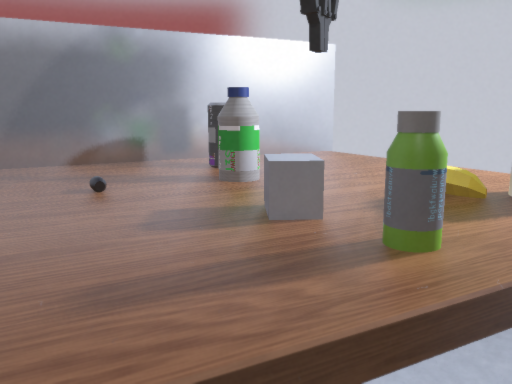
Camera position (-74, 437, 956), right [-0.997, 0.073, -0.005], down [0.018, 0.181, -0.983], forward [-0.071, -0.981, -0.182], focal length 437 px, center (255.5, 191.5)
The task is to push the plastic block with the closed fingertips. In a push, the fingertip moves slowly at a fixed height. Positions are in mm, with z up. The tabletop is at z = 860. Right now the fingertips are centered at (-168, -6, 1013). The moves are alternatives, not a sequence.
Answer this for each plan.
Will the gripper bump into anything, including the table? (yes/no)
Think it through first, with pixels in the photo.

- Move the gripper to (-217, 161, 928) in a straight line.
Path of the gripper's tip: (318, 51) to (443, 153)
Height above the table: 153 mm to 68 mm
After 141 mm, a finger hits the bottle at (404, 110).
Answer: yes

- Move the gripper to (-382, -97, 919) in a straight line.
Path of the gripper's tip: (318, 51) to (468, 139)
Height above the table: 153 mm to 59 mm
Nothing is in the way.
Answer: no

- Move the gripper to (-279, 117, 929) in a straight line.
Path of the gripper's tip: (318, 51) to (494, 145)
Height above the table: 153 mm to 69 mm
Nothing is in the way.
Answer: no

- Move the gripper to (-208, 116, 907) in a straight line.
Path of the gripper's tip: (318, 51) to (401, 175)
Height above the table: 153 mm to 47 mm
After 153 mm, a finger hits the bottle at (400, 117).
Answer: yes

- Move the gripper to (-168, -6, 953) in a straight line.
Path of the gripper's tip: (318, 51) to (317, 113)
Height above the table: 153 mm to 93 mm
Nothing is in the way.
Answer: no
